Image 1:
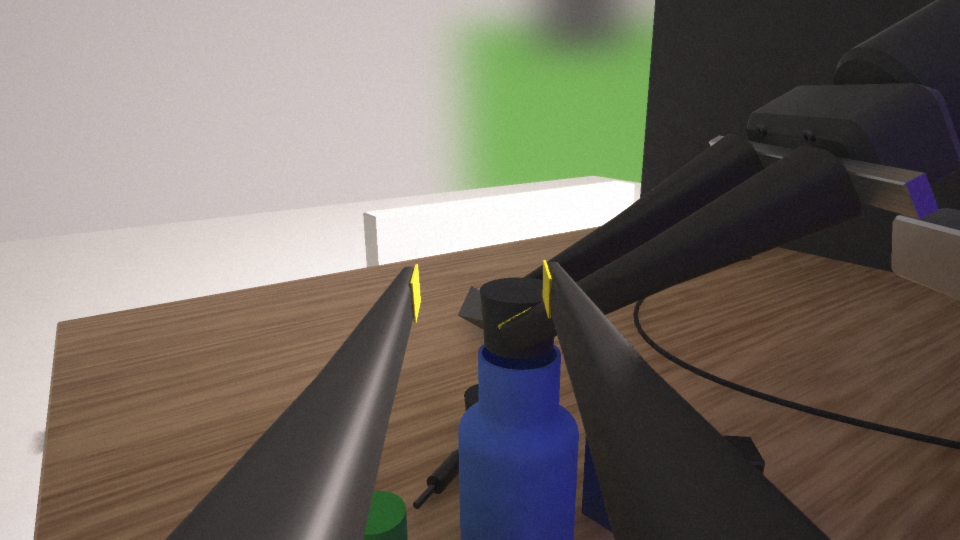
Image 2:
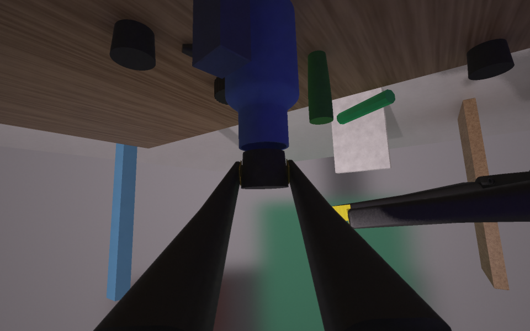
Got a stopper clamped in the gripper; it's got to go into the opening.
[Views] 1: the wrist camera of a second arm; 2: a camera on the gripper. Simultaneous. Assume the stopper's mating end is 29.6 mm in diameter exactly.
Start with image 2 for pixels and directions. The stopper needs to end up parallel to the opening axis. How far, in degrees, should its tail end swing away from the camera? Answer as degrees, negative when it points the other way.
0
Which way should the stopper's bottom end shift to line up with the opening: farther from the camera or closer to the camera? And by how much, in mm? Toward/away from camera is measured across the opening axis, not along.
closer, 0.3 mm
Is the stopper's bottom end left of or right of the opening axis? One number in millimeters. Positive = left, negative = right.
0.3
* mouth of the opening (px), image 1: (519, 352)
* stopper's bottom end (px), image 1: (518, 343)
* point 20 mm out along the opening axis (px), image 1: (520, 306)
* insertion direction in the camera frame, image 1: [0.01, 0.96, 0.30]
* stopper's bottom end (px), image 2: (263, 152)
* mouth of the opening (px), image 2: (263, 147)
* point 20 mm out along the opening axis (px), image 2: (264, 177)
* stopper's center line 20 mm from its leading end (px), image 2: (264, 182)
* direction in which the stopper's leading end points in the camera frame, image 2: [-0.03, -0.99, 0.16]
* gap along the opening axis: 3.8 mm
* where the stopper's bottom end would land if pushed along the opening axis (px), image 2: (263, 147)
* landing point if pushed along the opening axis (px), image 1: (518, 352)
